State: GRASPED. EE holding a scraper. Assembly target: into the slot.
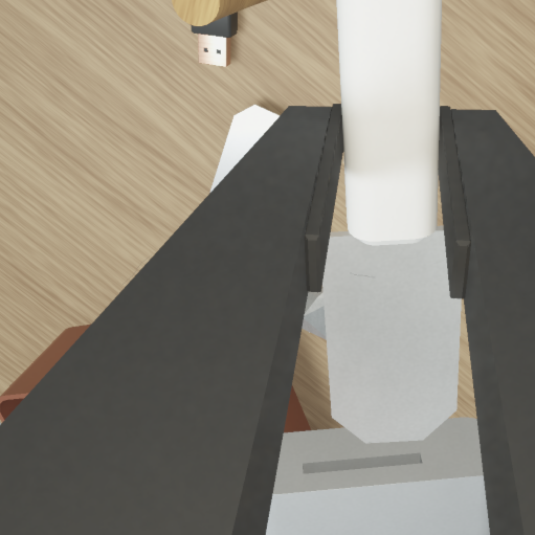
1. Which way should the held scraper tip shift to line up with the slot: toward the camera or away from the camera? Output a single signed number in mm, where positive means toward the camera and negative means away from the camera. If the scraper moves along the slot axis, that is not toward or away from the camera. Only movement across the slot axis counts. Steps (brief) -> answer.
Leading end at [394, 440], slot at [362, 463]
Gap along the axis ≈ 10.8 mm
Pushed straight in, it lands at [394, 477]
Its miss has a component of 14.3 px toward the camera
Scale that way ≈ 3.9 px/mm
Offset = 14.3 / 3.9 = 3.7 mm
So: -3.7
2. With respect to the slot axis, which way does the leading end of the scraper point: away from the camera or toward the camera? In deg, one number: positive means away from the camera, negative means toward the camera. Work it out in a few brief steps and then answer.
Leading end at [394, 440]
50 mm back along its center line: [391, 225]
If it were straight, that would be at [391, 225]
The difference has a component of 0.0 px toward the camera
At about 2.96 px/mm, that's 0.0 / 2.96 = 0.0 mm
Its back end leans asin(0.0 / 50) = 0° that way
So: 0
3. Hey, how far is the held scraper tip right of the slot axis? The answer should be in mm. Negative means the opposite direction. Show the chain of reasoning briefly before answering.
Leading end at [394, 440], slot at [362, 463]
Gap along the axis ≈ 10.8 mm
Pushed straight in, it lands at [394, 477]
Its miss has a component of 32.0 px right
Scale that way ≈ 4.72 px/mm
Offset = 32.0 / 4.72 = 6.8 mm
So: +6.8
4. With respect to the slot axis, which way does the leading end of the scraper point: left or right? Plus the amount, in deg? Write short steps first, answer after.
Leading end at [394, 440]
50 mm back along its center line: [391, 225]
If it were straight, that would be at [391, 225]
The difference has a component of 0.1 px left
At about 5.94 px/mm, that's 0.1 / 5.94 = 0.0 mm
Its back end leans asin(0.0 / 50) = 0° that way
So: 0 degrees
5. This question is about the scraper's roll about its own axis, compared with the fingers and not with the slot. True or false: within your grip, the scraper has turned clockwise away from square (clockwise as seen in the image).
False
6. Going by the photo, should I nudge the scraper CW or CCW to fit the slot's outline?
Nudge it 3° CCW.
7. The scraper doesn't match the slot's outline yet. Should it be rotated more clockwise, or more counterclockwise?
It should be rotated more counterclockwise.
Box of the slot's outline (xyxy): [302, 452, 422, 474]
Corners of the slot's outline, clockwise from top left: [302, 463], [420, 452], [422, 463], [302, 474]
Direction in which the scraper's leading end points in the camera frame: [0.05, 0.89, 0.44]
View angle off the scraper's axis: 43 degrees
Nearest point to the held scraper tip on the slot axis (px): [360, 426]
